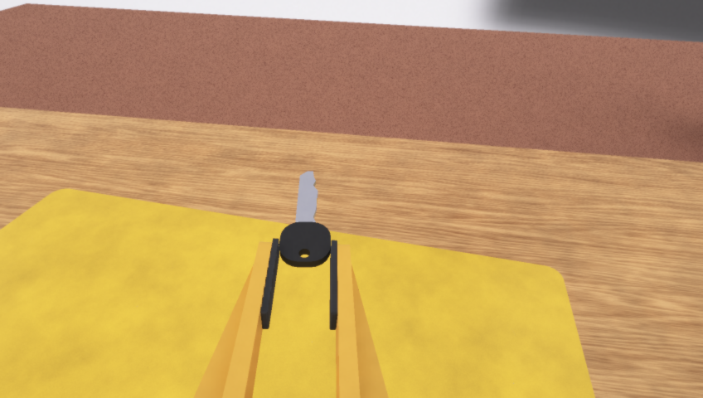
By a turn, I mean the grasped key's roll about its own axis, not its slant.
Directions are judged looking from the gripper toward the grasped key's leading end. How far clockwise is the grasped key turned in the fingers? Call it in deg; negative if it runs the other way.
-1.8
